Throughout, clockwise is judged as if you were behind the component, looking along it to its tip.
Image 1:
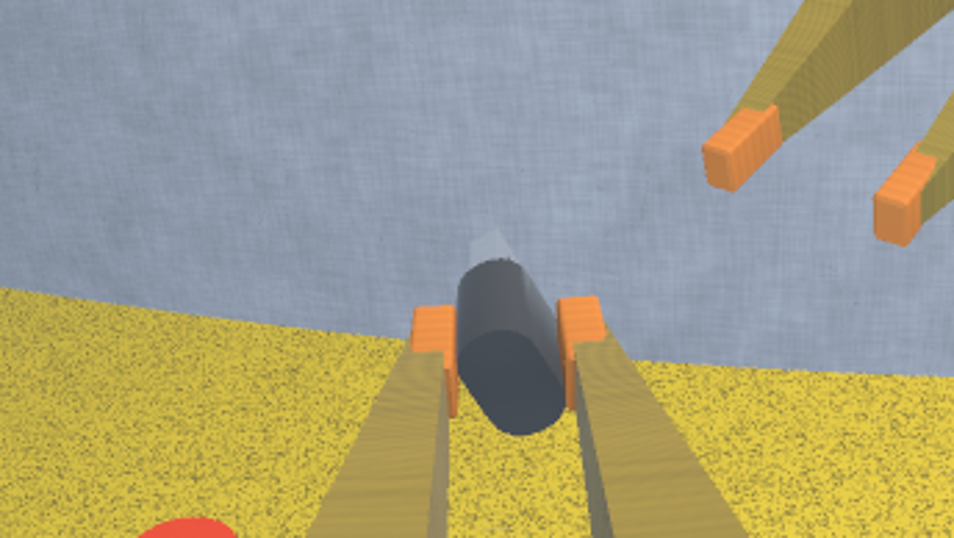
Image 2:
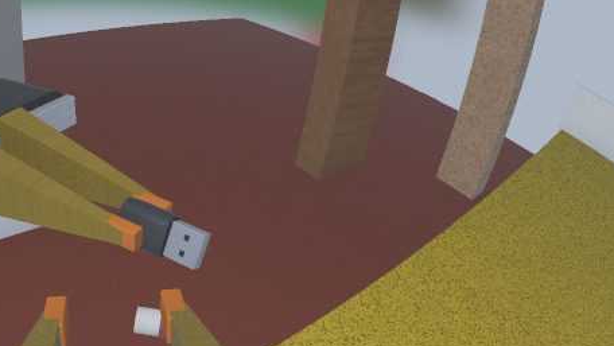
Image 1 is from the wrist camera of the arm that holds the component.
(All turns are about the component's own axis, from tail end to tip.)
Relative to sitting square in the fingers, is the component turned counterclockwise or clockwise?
counterclockwise
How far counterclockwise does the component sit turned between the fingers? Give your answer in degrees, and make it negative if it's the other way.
26
